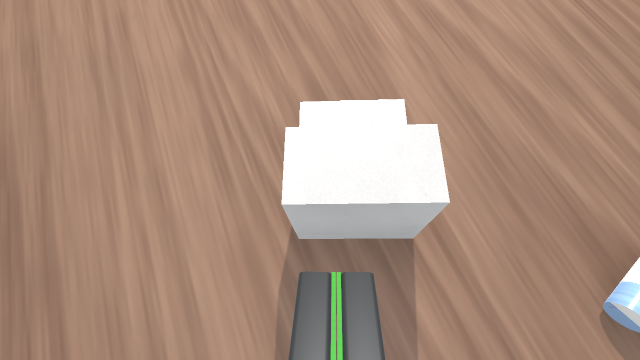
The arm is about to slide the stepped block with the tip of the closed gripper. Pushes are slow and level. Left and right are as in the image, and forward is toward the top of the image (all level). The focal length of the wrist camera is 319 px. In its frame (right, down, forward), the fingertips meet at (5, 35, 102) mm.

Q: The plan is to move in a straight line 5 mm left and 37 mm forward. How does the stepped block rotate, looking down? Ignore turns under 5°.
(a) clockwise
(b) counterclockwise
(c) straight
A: a

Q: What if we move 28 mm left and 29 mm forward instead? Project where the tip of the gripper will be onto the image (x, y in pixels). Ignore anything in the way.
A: (257, 205)

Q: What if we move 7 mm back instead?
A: (336, 314)

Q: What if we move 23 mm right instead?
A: (407, 289)

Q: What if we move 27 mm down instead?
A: (336, 293)

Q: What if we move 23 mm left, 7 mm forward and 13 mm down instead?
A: (273, 272)
